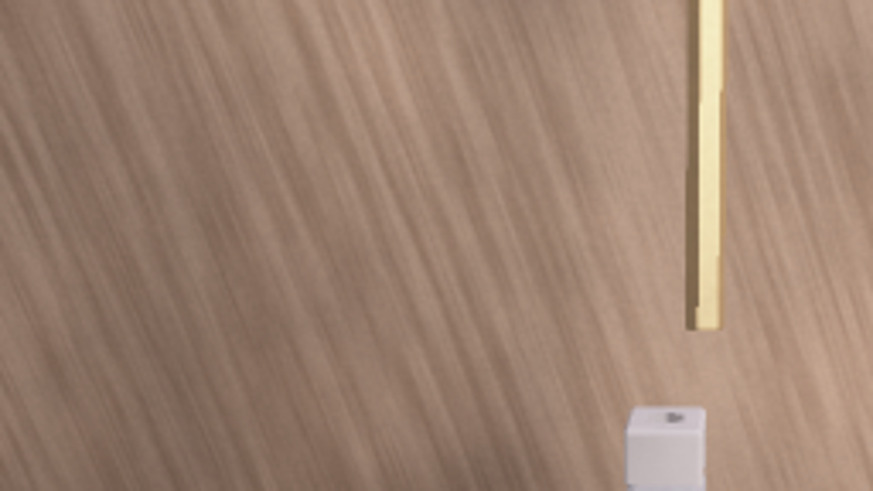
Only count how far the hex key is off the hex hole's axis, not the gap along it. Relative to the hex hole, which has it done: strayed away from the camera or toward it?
toward

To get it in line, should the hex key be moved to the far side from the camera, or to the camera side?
To the far side from the camera, 4 mm.

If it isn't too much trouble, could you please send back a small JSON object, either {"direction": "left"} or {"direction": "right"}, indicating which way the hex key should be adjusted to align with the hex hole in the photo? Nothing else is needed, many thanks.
{"direction": "left"}

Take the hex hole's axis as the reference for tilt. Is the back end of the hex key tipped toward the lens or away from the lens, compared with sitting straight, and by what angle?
Away from the lens, 8°

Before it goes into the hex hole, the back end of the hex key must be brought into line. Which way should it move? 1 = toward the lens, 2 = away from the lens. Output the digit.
1

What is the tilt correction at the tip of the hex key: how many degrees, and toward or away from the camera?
8° away from the camera
